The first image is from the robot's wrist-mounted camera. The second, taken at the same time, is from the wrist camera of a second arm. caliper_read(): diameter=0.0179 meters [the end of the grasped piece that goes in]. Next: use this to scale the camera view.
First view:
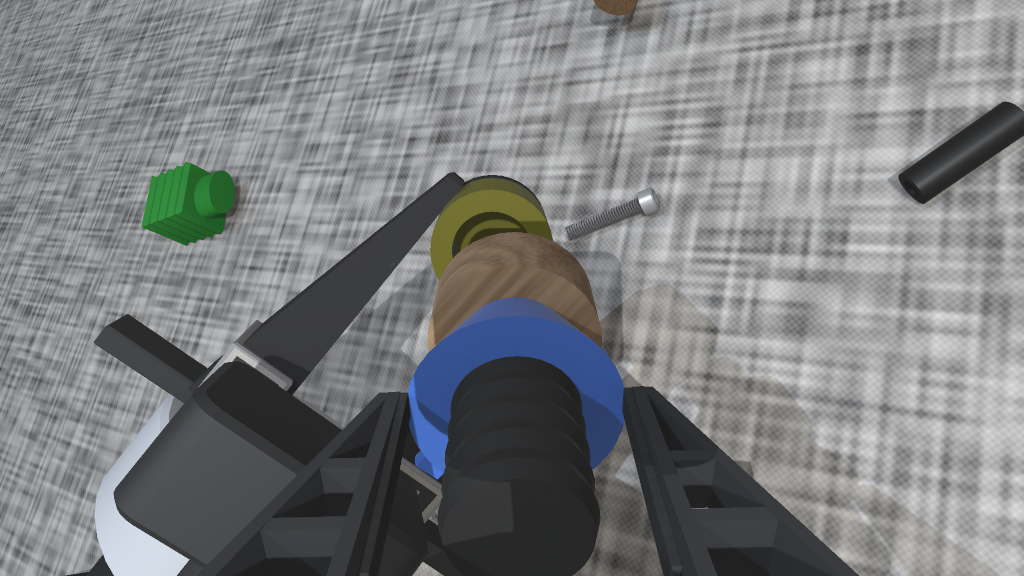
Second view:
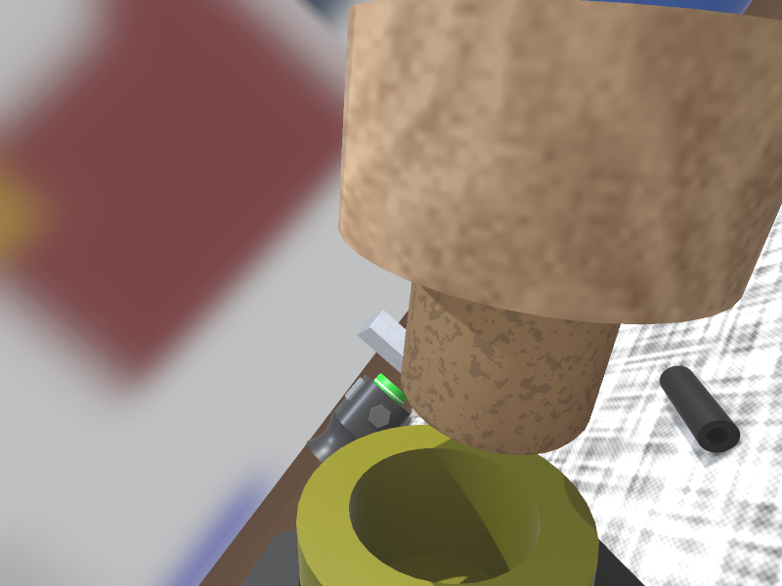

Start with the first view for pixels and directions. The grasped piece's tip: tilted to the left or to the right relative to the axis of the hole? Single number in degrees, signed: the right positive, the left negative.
1
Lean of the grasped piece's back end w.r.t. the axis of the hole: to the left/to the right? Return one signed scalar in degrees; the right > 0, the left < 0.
-1
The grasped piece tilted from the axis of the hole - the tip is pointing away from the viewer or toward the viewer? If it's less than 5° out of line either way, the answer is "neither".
toward
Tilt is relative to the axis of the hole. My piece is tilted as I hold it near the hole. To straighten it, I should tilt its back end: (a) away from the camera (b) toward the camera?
b
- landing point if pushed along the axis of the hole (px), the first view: [512, 257]
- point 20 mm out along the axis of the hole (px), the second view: [450, 316]
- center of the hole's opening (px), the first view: [492, 251]
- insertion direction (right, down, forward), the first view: [-0.02, -0.31, 0.95]
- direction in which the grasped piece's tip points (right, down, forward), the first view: [-0.01, -0.45, 0.89]
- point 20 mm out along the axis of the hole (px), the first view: [491, 276]
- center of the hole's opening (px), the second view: [442, 503]
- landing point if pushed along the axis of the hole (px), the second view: [484, 491]
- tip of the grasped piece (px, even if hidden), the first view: [513, 271]
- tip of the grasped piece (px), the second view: [491, 392]
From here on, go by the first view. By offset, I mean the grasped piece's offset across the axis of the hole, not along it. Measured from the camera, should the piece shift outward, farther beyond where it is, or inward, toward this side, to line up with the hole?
Inward
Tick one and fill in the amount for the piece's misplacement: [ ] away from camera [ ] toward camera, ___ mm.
Away from camera, 1.6 mm
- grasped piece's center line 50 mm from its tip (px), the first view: [516, 409]
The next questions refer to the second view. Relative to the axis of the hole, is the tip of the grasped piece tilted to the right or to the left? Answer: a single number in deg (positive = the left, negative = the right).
6
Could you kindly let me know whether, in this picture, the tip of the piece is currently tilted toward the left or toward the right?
The tip is tilted toward the left.
